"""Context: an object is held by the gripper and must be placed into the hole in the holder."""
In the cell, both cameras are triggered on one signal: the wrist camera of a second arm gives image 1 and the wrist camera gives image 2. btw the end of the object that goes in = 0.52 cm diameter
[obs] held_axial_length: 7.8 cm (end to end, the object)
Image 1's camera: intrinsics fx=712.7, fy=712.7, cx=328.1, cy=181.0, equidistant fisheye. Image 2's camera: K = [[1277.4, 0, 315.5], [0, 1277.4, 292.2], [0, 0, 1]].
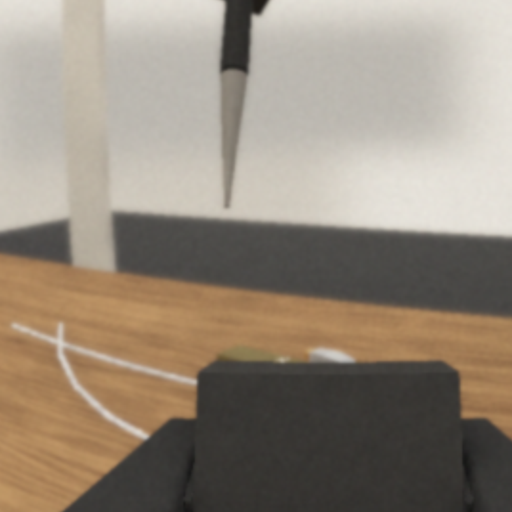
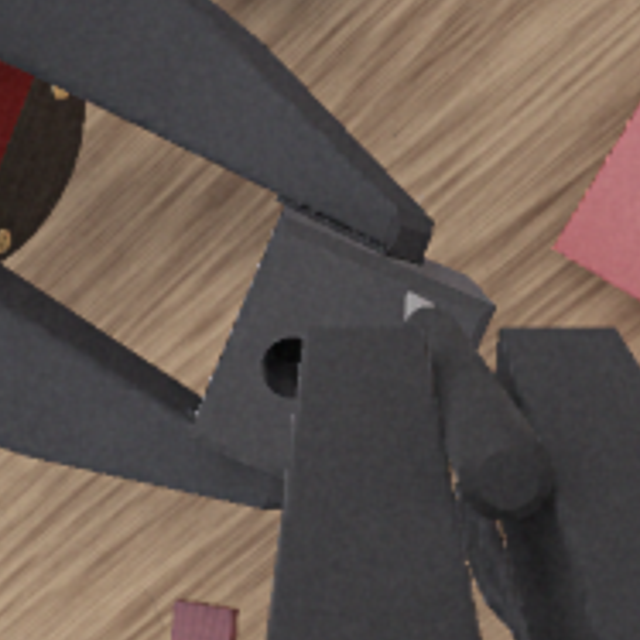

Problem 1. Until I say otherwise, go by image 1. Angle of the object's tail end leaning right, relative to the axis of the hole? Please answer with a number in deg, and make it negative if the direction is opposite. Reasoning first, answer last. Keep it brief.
Leading end at [226, 207]
30 mm back along its center line: [235, 57]
If it were straight, that would be at [236, 57]
The difference has a component of 1.0 px left
At about 5.29 px/mm, that's 1.0 / 5.29 = 0.2 mm
Its tail end leans asin(0.2 / 30) = 0° that way
So: 0
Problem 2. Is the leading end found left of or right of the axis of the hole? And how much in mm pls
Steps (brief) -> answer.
Leading end at [226, 207], hole at [339, 369]
Gap along the axis ≈ 28.3 mm
Pushed straight in, it lands at [219, 374]
Its miss has a component of 119.5 px left
Scale that way ≈ 6.54 px/mm
Offset = 119.5 / 6.54 = 18.3 mm
So: Left, 18.3 mm
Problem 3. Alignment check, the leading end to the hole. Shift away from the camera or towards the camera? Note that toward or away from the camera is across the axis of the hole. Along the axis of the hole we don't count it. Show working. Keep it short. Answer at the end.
Leading end at [226, 207], hole at [339, 369]
Gap along the axis ≈ 28.3 mm
Pushed straight in, it lands at [219, 374]
Its miss has a component of 7.2 px away from the camera
Scale that way ≈ 0.8 px/mm
Offset = 7.2 / 0.8 = 9.0 mm
So: Towards
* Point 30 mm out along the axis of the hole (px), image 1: [338, 181]
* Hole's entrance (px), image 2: [292, 368]
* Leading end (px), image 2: [410, 296]
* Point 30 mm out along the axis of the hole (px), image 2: [287, 418]
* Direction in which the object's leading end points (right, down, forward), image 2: [0.00, -0.13, 0.99]
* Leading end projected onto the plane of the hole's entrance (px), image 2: [395, 267]
